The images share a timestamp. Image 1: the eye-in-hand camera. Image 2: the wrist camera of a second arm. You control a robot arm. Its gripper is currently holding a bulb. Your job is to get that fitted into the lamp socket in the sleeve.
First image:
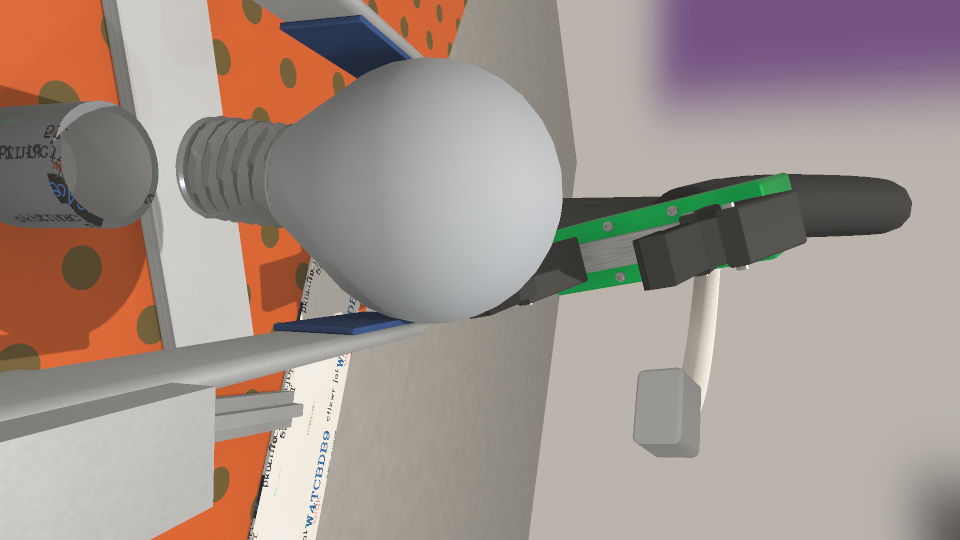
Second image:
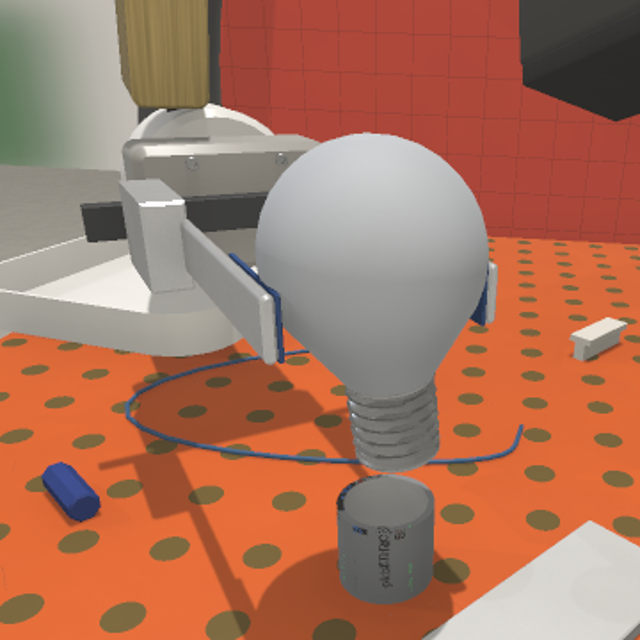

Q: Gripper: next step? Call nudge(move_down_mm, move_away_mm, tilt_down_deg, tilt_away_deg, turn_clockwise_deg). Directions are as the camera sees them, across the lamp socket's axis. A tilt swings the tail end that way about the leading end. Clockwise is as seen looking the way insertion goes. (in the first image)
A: nudge(-1.1, -7.8, -7, 1, 0)
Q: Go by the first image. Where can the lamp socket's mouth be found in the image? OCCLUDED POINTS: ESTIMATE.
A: (110, 165)
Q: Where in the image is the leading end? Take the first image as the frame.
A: (210, 167)
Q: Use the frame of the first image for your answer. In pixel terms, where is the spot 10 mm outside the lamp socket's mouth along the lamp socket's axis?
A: (142, 164)
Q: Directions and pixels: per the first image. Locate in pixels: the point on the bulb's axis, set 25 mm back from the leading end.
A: (297, 177)
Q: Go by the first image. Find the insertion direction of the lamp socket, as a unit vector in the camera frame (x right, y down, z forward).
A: [-0.96, -0.02, 0.28]
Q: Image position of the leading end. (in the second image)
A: (398, 449)
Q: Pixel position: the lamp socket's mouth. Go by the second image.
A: (386, 501)
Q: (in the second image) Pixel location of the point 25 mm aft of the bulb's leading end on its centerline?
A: (389, 375)
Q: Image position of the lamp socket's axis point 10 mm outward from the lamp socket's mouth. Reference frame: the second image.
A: (385, 474)
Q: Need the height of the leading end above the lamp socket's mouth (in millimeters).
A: 23
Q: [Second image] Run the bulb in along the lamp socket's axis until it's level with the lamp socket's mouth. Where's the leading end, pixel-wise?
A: (398, 513)
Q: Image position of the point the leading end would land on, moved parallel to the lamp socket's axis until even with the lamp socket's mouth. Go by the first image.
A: (135, 169)
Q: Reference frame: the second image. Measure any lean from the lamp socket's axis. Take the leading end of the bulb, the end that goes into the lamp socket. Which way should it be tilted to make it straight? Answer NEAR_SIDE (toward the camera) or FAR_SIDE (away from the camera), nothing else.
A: NEAR_SIDE
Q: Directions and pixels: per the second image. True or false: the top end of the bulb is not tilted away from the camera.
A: True
